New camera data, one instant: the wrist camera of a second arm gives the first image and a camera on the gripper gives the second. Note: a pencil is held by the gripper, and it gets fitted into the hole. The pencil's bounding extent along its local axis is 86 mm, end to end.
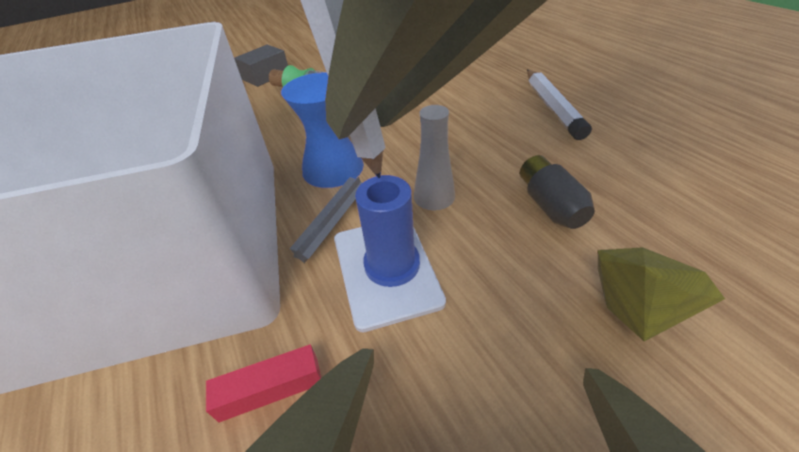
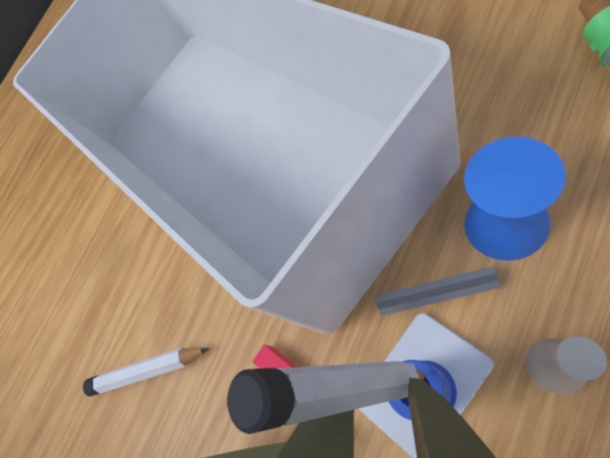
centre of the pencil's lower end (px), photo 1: [379, 177]
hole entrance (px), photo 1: [383, 191]
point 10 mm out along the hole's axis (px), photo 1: [380, 169]
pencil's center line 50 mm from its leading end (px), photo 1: [341, 57]
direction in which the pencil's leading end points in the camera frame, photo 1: [0.15, 0.50, 0.85]
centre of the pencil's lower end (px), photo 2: [423, 375]
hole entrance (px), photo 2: [413, 389]
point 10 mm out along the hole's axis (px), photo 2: [409, 389]
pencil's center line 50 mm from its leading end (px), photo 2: [348, 386]
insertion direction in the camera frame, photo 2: [0.39, 0.33, 0.86]
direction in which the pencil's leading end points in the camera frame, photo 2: [0.61, 0.21, 0.76]
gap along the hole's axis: 2.0 mm
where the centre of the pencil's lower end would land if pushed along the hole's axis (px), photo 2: [424, 375]
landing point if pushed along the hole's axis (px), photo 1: [379, 181]
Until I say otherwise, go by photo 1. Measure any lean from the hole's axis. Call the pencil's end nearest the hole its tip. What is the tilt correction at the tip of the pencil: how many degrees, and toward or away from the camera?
14° toward the camera
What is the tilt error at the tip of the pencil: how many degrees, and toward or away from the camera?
14° away from the camera
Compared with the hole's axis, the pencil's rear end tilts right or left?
left
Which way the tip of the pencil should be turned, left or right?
It should be turned to the left.
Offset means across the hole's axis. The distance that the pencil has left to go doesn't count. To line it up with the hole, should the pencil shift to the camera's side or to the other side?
the camera's side
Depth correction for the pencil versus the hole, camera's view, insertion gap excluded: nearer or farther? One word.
nearer
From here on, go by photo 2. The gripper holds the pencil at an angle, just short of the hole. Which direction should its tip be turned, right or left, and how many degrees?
Left, 15 degrees
